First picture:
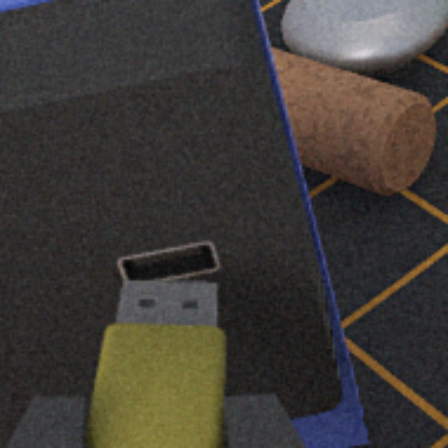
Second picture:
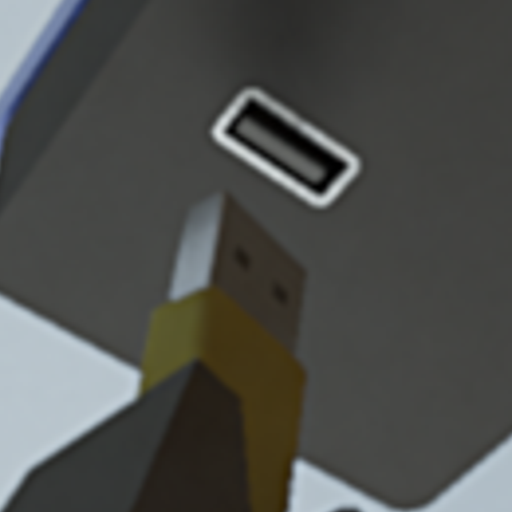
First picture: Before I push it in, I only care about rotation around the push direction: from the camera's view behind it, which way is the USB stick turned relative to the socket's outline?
Clockwise
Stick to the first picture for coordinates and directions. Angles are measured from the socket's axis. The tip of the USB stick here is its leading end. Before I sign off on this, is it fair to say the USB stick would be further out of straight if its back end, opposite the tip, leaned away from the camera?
No
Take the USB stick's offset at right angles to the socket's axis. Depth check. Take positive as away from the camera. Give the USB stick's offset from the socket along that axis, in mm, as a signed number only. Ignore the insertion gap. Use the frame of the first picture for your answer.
-4.8
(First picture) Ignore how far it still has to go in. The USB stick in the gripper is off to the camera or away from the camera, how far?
To the camera, 4.8 mm.
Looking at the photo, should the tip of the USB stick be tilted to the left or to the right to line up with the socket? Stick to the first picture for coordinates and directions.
To the left.
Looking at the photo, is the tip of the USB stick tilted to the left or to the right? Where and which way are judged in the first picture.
To the right.
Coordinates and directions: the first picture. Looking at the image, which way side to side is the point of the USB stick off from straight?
Right
